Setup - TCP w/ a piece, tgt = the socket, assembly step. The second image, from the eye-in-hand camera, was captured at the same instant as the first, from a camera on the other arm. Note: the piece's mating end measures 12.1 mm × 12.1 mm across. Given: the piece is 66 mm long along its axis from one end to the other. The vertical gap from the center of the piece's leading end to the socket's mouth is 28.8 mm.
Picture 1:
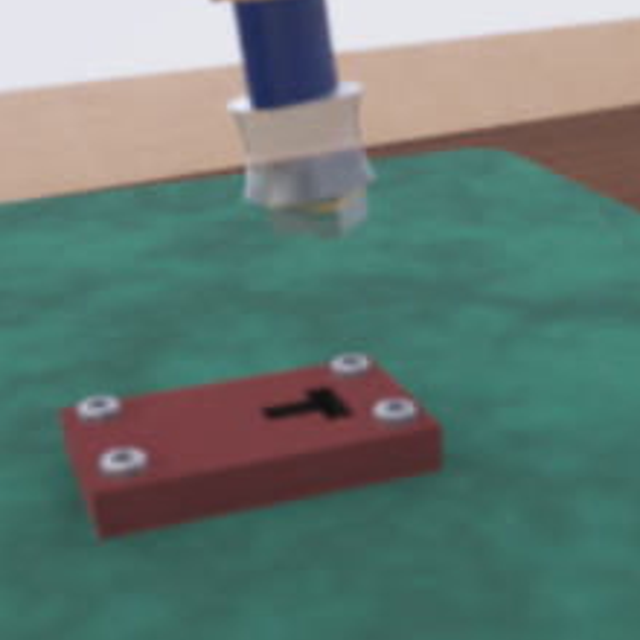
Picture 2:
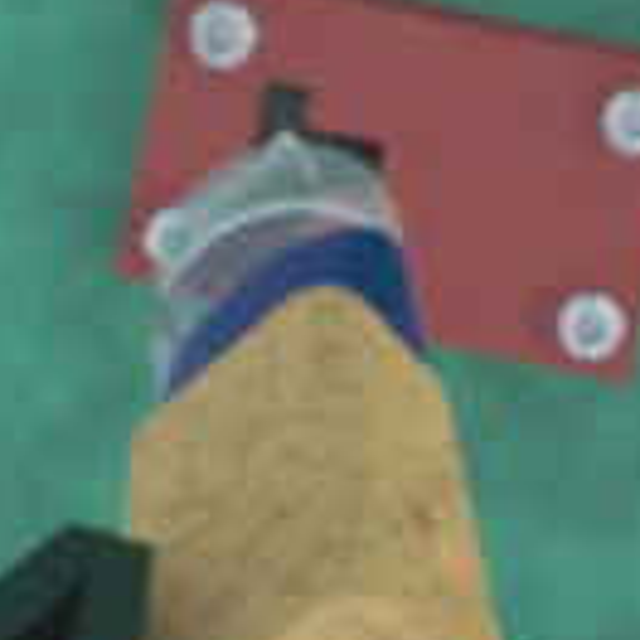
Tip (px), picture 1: (317, 229)
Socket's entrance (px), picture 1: (303, 407)
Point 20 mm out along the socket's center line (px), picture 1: (294, 285)
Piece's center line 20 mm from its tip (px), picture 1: (294, 88)
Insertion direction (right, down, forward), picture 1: [0.02, 0.88, 0.47]
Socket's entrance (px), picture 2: (316, 154)
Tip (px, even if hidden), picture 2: (278, 224)
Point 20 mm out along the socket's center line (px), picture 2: (312, 225)
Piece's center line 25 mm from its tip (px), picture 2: (287, 374)
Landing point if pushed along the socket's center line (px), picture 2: (288, 123)
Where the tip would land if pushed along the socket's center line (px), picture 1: (329, 409)
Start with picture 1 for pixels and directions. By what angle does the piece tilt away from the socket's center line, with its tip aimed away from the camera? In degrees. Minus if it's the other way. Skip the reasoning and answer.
-3
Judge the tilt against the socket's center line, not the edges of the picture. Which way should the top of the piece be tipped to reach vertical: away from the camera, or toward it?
toward
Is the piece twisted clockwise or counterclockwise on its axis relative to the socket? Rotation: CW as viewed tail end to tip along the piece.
Clockwise
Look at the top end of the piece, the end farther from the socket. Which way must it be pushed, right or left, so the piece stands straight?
Right
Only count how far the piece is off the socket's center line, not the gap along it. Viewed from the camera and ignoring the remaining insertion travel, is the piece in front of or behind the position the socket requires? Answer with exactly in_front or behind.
in_front
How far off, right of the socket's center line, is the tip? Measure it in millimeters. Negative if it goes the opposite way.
+4
